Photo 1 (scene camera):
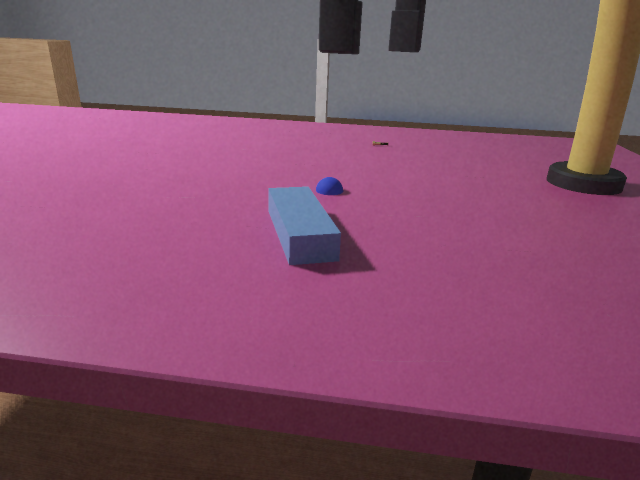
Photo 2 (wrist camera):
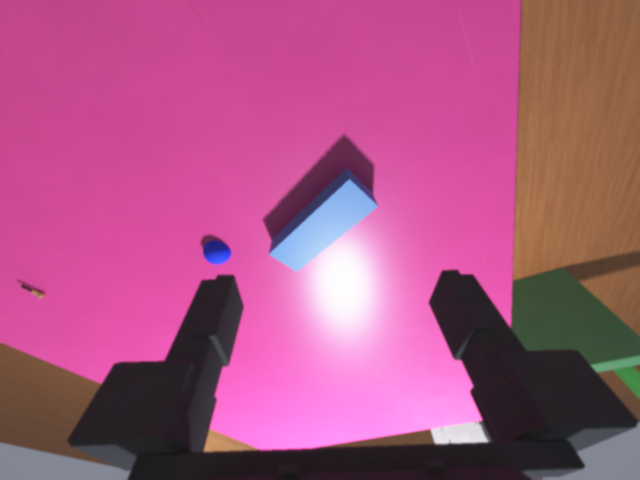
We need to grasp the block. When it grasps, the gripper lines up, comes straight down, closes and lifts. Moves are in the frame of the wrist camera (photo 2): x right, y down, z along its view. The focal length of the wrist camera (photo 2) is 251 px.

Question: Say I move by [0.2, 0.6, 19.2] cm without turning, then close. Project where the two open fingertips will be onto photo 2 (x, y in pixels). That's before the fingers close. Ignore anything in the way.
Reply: [291, 264] and [364, 262]

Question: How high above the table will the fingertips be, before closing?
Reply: 1.1 cm

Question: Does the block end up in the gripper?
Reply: No
